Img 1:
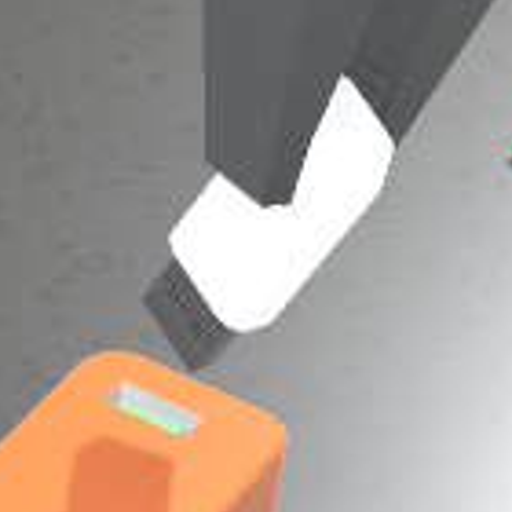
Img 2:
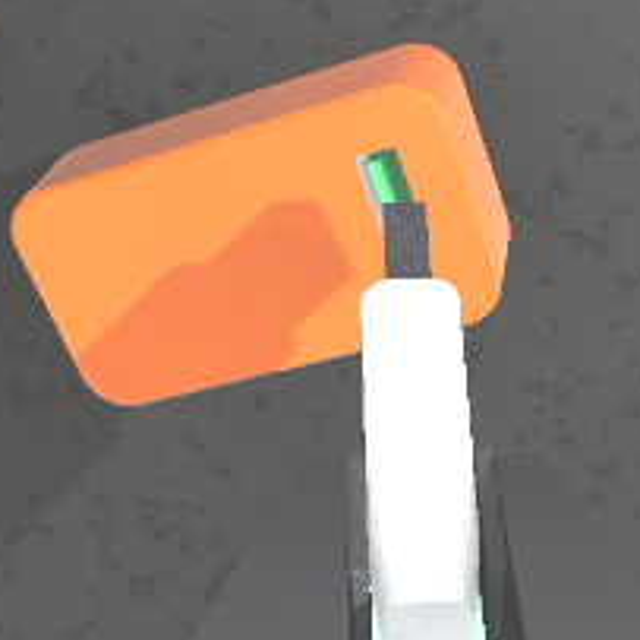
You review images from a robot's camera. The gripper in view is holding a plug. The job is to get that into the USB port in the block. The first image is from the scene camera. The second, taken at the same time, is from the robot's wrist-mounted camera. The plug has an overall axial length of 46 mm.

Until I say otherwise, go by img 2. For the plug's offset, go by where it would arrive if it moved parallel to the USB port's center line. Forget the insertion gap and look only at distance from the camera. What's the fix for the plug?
Move it away from the camera.
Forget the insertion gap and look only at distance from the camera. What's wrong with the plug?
Too close to the camera.
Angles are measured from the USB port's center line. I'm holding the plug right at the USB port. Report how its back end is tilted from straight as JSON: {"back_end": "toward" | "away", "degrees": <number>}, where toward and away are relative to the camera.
{"back_end": "away", "degrees": 19}
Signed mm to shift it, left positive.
2.6 mm
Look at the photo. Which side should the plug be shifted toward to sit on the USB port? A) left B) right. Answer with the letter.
A
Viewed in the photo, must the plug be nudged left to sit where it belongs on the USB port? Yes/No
Yes
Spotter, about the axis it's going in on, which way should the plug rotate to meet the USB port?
Counterclockwise
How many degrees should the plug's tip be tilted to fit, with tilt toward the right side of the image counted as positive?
16°
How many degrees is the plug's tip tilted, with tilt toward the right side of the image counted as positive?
-16°
